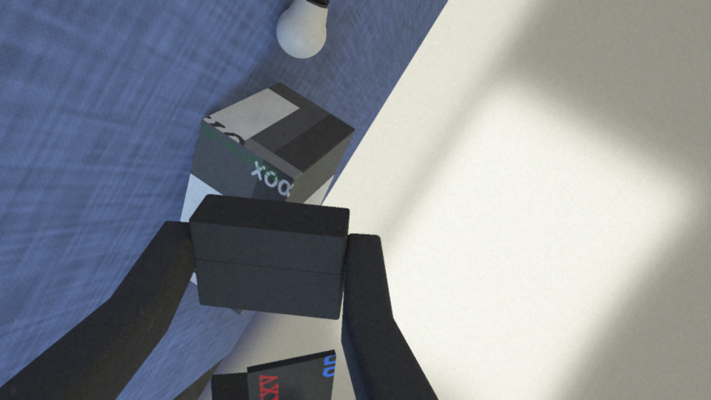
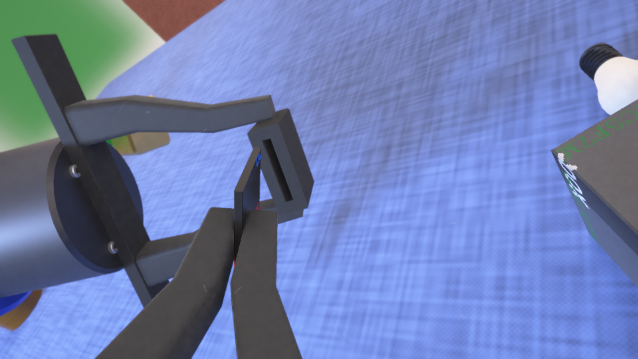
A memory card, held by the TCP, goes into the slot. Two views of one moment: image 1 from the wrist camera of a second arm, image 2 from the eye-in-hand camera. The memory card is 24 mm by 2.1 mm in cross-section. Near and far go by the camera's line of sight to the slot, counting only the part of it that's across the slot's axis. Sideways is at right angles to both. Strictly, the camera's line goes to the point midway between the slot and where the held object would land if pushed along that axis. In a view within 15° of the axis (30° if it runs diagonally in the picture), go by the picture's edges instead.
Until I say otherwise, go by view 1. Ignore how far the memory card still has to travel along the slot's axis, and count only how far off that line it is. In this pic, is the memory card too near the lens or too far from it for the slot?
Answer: Too near
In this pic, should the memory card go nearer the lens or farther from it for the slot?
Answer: Farther
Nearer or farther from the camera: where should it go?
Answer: farther
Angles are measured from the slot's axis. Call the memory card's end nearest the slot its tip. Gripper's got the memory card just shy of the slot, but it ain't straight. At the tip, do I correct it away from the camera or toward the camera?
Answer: Away
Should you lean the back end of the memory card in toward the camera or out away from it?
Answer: toward
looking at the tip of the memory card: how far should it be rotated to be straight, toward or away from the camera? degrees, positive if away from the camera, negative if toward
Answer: +5°
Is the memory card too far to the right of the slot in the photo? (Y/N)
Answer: Y
